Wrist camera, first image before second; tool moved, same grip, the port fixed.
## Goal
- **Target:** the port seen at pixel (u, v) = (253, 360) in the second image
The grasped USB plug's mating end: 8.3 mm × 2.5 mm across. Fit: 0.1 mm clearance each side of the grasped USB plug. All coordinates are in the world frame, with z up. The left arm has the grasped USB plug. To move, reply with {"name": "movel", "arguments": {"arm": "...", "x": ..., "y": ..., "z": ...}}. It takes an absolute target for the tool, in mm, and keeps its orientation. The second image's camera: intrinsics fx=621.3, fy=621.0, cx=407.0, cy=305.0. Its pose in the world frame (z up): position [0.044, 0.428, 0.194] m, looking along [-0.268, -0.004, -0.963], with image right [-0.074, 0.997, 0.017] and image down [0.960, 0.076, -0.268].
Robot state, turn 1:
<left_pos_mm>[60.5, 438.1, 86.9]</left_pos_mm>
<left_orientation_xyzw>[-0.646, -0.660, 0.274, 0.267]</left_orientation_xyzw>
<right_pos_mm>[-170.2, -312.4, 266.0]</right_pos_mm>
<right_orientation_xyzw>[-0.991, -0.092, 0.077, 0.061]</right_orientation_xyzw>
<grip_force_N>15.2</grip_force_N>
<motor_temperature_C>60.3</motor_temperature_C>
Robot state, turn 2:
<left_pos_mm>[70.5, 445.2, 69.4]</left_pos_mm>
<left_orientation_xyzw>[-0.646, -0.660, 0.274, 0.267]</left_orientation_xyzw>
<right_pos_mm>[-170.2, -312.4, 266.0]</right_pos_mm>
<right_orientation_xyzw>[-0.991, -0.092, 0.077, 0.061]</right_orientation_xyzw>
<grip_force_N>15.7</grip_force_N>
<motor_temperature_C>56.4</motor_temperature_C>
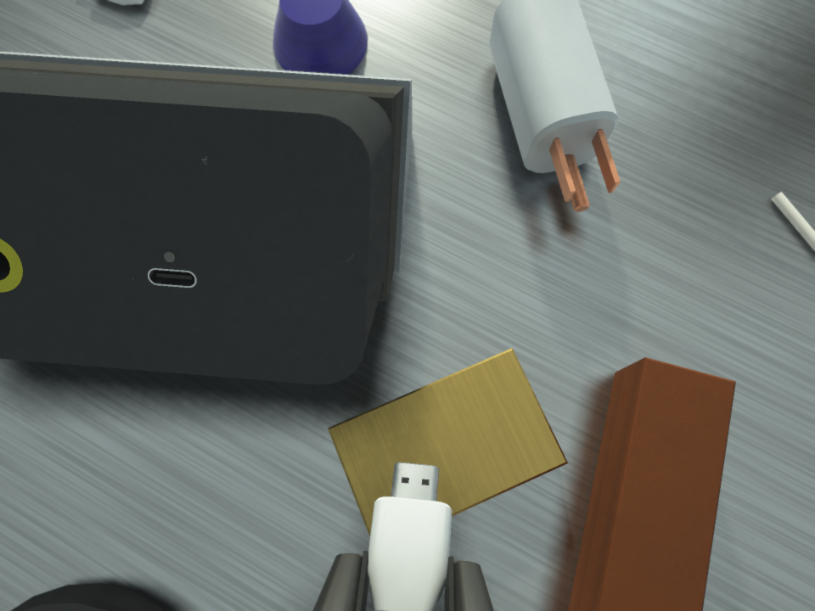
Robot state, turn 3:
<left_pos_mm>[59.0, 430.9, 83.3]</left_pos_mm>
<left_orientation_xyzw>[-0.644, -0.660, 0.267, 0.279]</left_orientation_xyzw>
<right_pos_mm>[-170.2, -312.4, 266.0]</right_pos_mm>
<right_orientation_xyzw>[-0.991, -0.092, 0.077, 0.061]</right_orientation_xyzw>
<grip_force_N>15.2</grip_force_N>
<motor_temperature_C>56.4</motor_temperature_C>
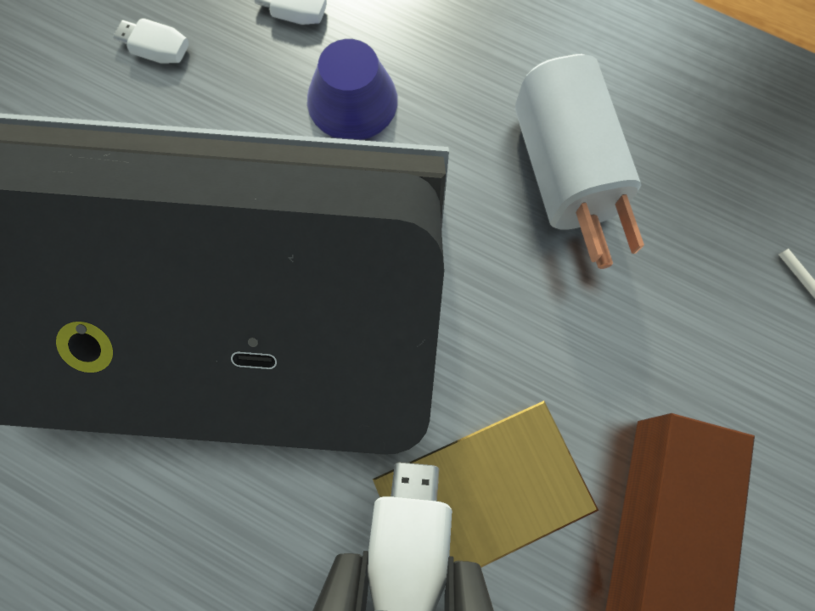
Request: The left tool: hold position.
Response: {"name": "movel", "arguments": {"arm": "left", "x": 59.0, "y": 430.9, "z": 83.3}}
